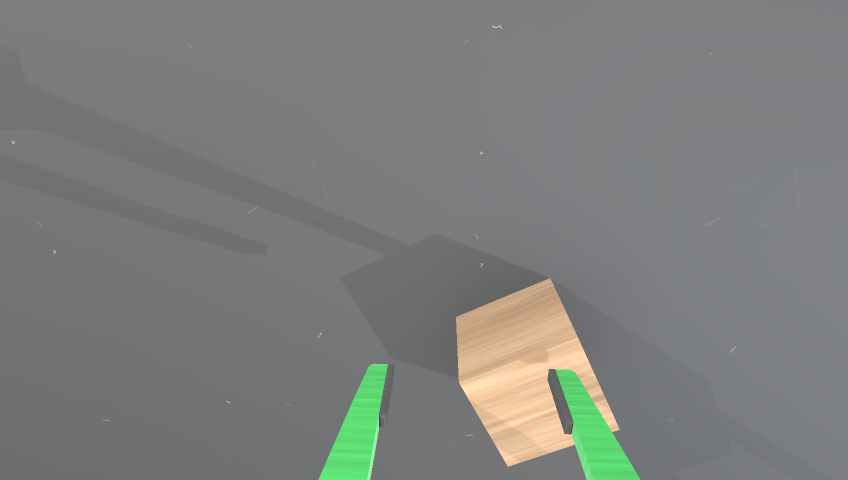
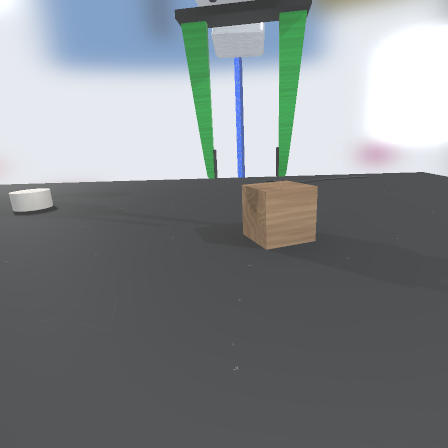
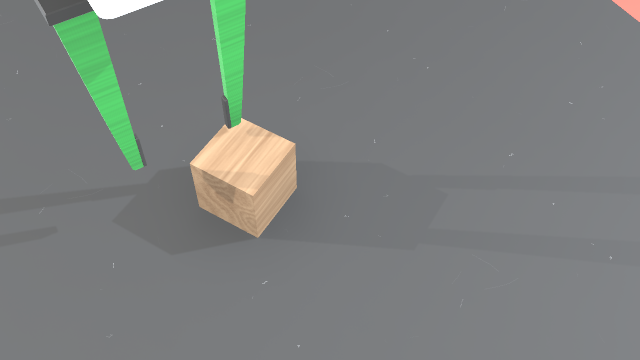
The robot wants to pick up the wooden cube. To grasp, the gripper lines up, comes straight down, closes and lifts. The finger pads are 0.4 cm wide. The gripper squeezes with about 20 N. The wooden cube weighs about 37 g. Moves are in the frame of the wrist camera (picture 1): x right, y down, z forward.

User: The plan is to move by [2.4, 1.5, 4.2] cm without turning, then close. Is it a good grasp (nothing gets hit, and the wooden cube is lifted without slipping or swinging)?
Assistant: No.

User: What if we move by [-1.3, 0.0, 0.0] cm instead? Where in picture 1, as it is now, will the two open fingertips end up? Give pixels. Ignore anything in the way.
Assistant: [352, 368] and [505, 373]

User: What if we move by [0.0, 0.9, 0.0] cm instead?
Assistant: [394, 398] and [547, 403]

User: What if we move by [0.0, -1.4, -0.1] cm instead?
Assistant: [394, 324] and [548, 328]

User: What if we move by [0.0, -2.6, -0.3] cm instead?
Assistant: [393, 284] and [550, 288]

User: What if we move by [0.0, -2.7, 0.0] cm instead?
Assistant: [394, 278] and [547, 281]
